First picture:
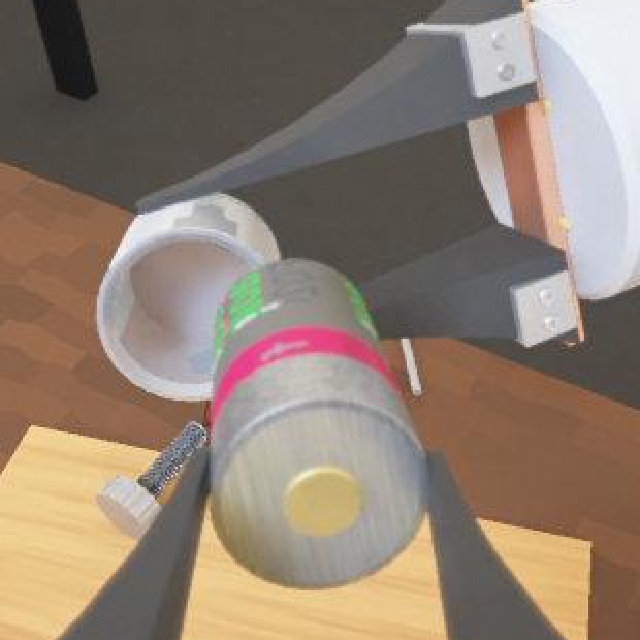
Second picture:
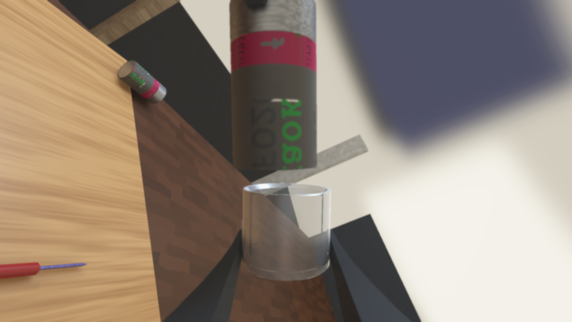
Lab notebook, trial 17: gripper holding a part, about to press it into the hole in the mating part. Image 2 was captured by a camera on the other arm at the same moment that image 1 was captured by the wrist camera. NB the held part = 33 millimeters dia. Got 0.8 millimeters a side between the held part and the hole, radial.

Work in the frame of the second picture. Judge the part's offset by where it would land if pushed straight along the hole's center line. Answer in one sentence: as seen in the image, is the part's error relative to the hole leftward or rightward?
Its error is leftward.

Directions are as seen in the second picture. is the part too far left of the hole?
yes

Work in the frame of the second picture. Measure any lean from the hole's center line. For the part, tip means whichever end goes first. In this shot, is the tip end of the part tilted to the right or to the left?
It's tilted to the right.

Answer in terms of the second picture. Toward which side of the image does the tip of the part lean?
Right

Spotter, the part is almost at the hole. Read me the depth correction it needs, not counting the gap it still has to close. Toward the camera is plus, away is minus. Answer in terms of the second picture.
-21 mm
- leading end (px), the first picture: (292, 331)
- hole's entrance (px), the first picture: (191, 317)
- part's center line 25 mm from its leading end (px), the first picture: (301, 386)
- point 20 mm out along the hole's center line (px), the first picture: (185, 354)
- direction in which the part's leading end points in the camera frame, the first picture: [-0.13, -0.30, 0.95]
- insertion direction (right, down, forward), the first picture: [-0.10, -0.28, 0.96]
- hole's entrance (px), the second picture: (286, 188)
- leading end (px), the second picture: (275, 167)
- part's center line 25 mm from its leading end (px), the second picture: (274, 103)
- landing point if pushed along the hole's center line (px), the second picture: (274, 195)
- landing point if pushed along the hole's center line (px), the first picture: (289, 312)

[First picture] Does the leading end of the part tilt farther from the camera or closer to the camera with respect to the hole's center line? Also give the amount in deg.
1° closer

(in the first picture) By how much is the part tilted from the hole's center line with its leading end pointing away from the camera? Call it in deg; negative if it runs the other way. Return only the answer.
-1
